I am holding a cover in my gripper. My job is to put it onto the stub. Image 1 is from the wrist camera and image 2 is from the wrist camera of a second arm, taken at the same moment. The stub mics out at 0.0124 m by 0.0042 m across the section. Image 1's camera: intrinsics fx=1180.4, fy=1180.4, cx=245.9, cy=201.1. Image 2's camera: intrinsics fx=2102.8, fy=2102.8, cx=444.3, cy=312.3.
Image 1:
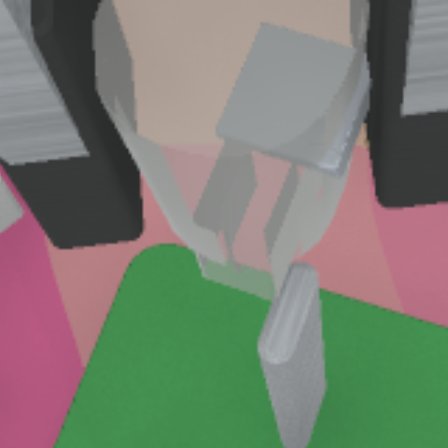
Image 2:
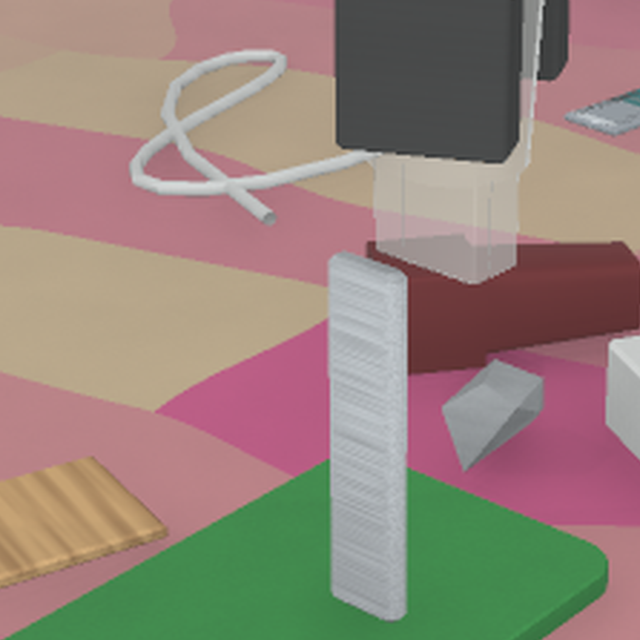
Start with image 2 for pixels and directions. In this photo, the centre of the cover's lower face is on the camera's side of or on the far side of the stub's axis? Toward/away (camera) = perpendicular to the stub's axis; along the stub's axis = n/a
camera's side

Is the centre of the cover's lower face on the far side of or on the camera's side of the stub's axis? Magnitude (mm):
camera's side, 1 mm

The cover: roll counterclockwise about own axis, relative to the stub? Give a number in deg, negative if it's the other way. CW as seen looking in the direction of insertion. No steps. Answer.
-2

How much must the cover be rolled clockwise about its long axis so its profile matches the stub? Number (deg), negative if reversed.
-2

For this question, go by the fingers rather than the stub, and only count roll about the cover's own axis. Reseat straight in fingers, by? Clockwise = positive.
-27°

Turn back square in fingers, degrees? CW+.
-27°

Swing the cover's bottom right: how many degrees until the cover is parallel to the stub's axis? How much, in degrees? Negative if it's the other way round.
0

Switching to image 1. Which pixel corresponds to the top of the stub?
(287,309)

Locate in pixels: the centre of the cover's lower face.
(265,222)

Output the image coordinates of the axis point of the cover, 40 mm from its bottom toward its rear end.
(234,44)

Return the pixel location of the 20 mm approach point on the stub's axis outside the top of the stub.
(278,245)

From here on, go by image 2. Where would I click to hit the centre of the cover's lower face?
(445,258)

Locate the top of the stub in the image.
(367,262)

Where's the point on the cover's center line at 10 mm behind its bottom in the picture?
(446,186)

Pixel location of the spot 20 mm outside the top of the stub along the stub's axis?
(366,117)

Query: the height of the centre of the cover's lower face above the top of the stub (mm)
1 mm

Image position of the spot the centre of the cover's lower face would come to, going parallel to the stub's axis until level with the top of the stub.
(445,267)

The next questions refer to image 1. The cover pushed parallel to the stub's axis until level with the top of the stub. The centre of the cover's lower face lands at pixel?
(266,227)
